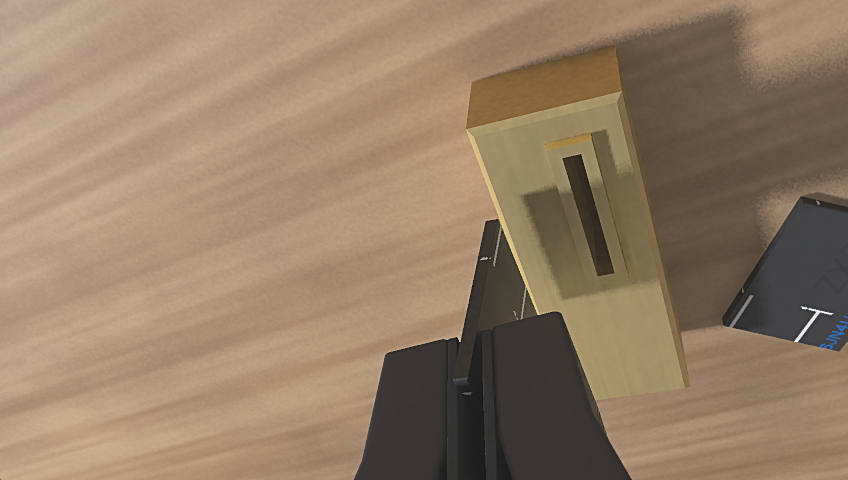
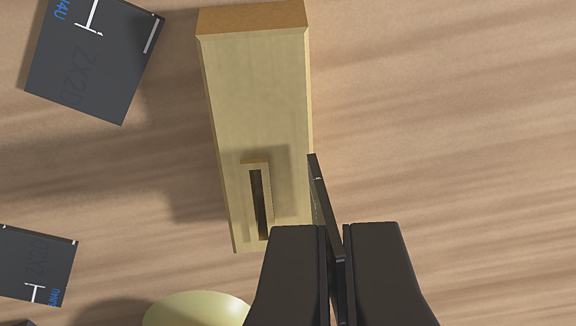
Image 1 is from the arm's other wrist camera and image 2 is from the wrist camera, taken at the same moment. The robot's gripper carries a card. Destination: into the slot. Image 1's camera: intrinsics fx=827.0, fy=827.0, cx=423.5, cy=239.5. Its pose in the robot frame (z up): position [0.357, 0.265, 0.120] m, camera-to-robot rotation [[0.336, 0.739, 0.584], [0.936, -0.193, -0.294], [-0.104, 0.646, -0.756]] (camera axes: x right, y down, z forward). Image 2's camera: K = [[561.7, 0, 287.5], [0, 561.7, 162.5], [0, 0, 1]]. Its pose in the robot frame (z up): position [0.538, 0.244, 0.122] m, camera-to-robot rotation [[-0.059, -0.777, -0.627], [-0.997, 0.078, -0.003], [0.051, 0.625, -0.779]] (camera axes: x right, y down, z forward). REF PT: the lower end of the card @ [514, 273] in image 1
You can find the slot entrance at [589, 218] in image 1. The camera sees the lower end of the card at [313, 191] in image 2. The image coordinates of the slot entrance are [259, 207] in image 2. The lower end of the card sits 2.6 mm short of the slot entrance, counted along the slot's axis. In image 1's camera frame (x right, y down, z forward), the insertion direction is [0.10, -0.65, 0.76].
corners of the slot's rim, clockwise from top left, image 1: [562, 158], [581, 153], [614, 273], [597, 276]
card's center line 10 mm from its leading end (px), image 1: [507, 318]
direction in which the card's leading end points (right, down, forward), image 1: [0.19, -0.66, 0.73]
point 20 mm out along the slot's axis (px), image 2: [260, 267]
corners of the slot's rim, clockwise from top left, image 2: [248, 170], [260, 169], [268, 240], [258, 240]
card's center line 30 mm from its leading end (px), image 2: [339, 288]
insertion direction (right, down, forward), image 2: [-0.05, -0.62, 0.78]
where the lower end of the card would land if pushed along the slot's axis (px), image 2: [312, 184]
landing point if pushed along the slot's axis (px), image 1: [515, 263]
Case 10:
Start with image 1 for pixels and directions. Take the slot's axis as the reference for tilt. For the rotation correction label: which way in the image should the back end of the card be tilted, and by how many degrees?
Right, 5°
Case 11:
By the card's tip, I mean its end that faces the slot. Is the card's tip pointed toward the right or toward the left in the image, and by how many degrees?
Toward the right, 5°
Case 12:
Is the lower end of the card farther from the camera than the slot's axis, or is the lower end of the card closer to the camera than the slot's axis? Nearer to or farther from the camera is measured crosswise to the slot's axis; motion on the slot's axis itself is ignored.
farther
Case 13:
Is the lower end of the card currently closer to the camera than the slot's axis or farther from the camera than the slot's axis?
farther
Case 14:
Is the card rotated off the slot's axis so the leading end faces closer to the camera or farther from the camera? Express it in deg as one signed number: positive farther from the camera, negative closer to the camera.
-1
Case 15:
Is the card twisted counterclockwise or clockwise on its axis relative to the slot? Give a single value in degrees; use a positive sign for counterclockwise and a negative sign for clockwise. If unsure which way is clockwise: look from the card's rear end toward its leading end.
1
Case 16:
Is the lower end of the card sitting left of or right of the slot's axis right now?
left
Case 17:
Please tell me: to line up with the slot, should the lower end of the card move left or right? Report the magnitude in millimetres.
right, 12 mm
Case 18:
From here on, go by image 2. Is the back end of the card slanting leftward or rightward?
It slants rightward.
